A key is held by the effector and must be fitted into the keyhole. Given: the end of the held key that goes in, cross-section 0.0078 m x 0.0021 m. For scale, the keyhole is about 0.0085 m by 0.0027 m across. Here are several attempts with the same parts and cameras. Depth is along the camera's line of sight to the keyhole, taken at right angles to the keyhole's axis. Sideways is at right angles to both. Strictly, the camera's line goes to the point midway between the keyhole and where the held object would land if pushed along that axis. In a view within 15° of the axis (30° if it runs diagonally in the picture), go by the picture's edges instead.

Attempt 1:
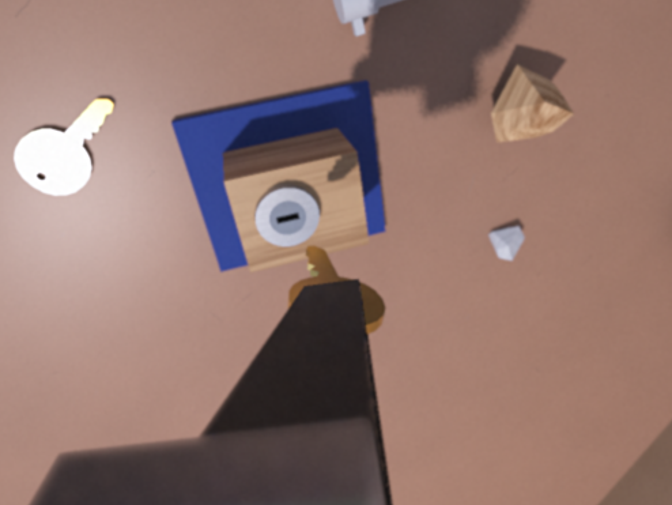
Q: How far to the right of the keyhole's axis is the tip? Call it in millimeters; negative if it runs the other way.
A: +4
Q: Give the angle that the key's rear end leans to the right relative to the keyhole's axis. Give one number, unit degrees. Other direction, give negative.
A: +2.2
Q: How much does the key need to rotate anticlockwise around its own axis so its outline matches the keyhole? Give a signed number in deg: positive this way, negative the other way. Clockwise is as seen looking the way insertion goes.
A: +17.2
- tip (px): x=311, y=248

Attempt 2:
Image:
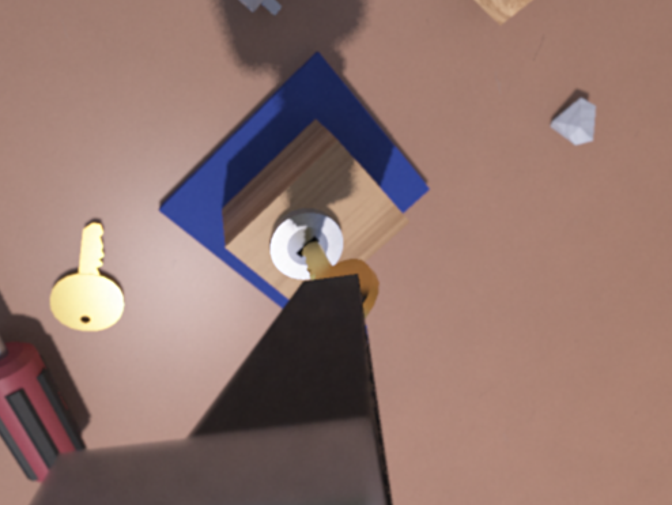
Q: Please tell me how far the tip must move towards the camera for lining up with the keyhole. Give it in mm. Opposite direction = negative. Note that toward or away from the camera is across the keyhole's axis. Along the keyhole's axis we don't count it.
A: 0
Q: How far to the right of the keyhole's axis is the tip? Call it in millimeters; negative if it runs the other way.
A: 0
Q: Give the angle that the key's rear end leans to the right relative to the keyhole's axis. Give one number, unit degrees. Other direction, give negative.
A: +1.5
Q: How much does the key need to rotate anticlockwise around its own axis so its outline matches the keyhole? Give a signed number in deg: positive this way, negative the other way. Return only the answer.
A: +2.2
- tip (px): x=308, y=247

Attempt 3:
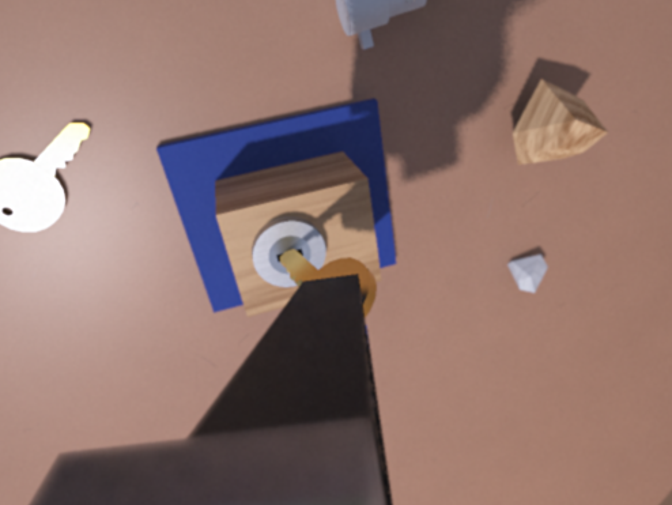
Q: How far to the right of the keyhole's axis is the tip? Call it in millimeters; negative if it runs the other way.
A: -2
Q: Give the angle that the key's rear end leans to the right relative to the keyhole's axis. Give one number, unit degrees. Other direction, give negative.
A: +14.7
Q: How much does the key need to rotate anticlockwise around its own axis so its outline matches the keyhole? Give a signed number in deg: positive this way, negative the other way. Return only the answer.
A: -29.6
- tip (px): x=284, y=256

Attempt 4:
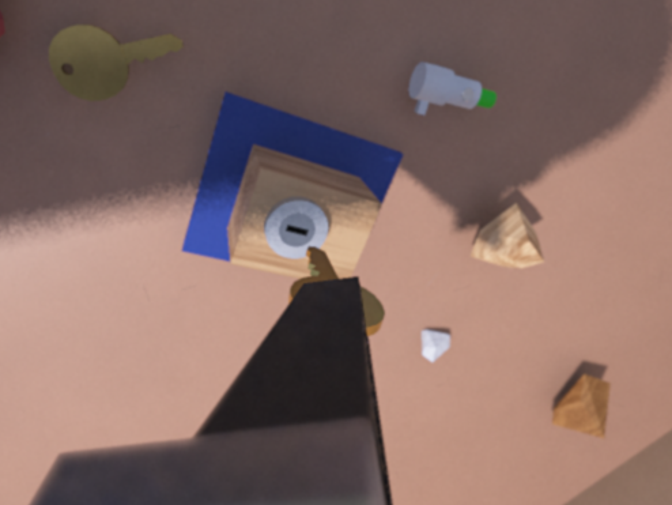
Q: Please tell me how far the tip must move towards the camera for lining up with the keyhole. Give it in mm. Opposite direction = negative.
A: -4
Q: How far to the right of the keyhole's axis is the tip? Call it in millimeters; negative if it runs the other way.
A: +2
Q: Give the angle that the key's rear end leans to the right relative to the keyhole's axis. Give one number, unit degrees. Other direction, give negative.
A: +0.8
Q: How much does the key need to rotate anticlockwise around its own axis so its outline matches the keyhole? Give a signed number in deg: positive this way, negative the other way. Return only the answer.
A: -6.7
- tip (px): x=311, y=249

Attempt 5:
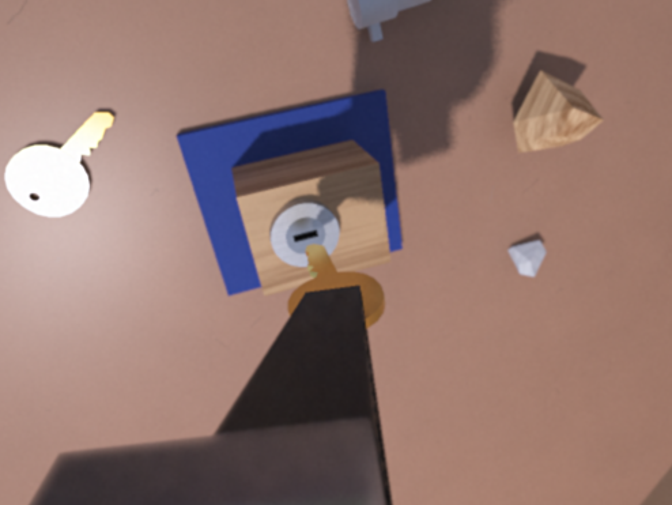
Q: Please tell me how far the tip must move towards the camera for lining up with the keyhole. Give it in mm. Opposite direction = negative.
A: 0
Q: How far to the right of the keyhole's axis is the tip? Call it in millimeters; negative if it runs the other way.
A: 0
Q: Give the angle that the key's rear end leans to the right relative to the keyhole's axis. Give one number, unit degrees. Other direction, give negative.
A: 0.0
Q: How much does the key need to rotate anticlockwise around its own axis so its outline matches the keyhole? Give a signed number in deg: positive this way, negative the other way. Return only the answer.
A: 0.0
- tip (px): x=310, y=247

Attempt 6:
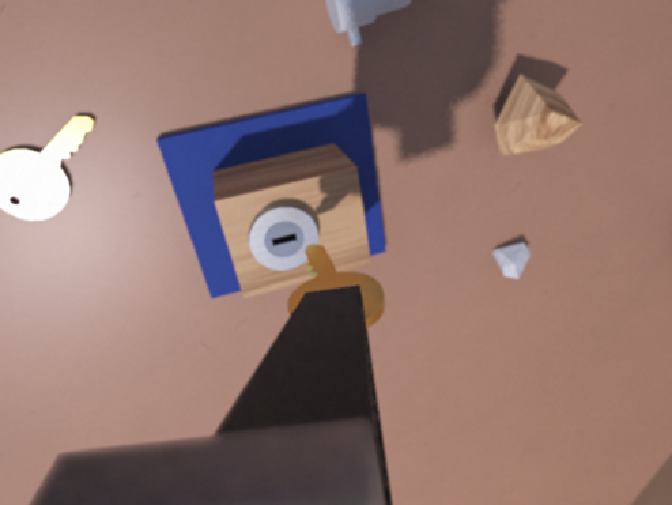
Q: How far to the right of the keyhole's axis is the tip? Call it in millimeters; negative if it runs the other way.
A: +7
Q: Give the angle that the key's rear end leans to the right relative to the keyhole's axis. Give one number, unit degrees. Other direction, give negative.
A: 0.0
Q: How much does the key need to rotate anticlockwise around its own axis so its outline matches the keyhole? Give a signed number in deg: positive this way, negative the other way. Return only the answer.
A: 0.0
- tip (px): x=310, y=247

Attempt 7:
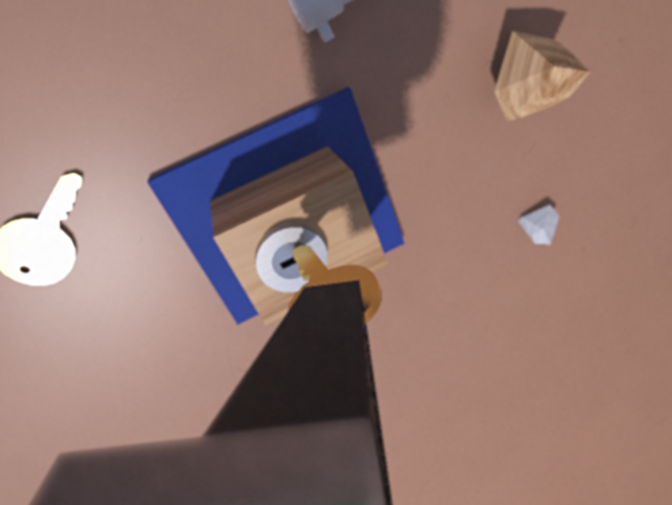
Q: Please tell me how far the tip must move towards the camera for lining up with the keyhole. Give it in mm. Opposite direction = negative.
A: -4
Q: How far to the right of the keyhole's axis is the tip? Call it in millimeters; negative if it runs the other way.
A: +3
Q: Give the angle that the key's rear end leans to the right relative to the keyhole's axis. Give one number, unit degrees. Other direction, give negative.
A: +5.3
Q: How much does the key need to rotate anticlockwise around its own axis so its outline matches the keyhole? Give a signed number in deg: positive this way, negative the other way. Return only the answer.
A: -2.5
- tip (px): x=297, y=250

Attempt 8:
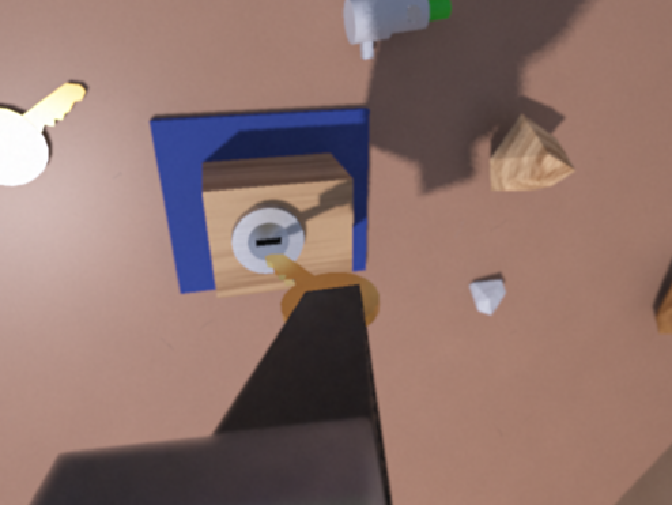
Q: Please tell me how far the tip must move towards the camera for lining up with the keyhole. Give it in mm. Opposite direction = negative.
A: +1
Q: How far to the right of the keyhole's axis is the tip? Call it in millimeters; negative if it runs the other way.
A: -1
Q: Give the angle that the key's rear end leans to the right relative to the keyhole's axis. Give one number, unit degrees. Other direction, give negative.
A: +21.6
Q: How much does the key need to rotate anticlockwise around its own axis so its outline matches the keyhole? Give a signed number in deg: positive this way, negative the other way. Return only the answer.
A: -7.0
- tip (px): x=268, y=257
